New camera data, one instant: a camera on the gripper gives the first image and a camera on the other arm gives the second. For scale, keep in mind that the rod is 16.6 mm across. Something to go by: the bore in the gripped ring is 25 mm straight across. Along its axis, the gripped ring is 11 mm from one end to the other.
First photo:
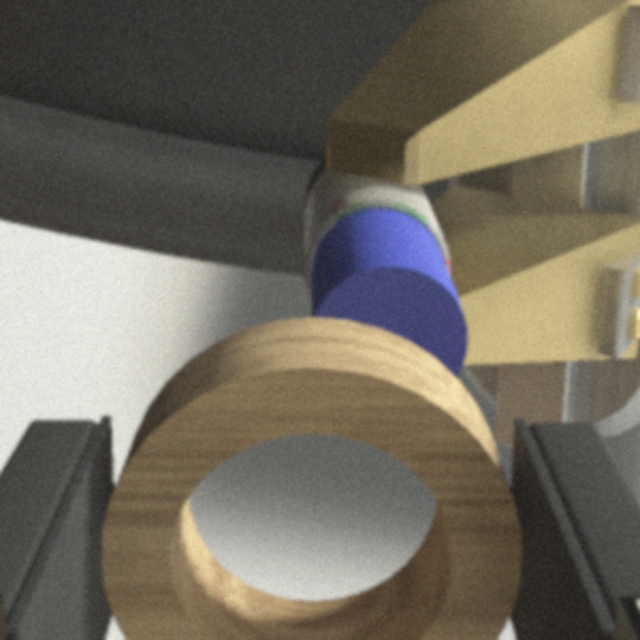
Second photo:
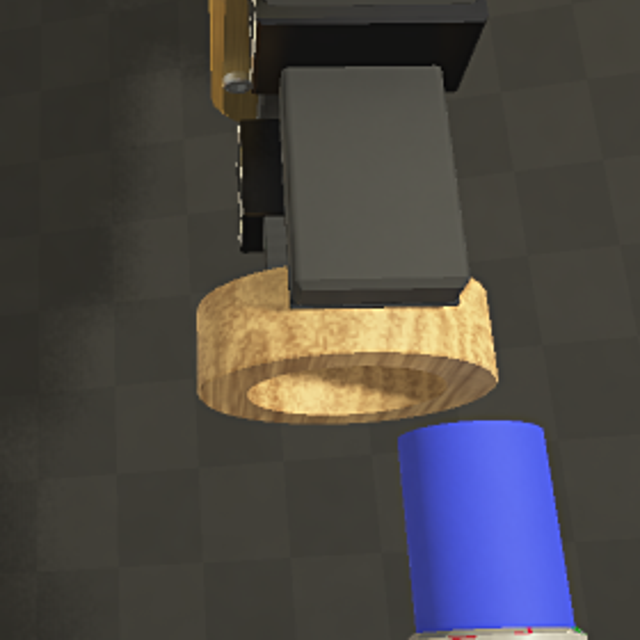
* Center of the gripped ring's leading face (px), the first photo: (312, 491)
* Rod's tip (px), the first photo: (389, 341)
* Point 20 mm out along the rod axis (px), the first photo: (408, 445)
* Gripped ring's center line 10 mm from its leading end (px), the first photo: (312, 557)
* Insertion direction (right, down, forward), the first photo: [-0.01, -0.20, 0.98]
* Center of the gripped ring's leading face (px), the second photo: (346, 392)
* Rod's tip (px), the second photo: (469, 436)
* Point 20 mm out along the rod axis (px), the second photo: (448, 271)
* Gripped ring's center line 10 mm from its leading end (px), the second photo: (340, 314)
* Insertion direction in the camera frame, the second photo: [0.02, 0.87, -0.49]
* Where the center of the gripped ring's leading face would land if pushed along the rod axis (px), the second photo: (351, 452)
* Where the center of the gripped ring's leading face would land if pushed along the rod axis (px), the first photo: (313, 451)
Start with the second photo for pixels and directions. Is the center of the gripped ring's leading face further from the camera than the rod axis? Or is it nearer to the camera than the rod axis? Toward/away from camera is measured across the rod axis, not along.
Further
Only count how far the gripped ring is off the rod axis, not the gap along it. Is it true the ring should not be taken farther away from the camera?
Yes
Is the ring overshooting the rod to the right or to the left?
left
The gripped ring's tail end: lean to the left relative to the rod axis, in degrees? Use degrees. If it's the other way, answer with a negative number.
0
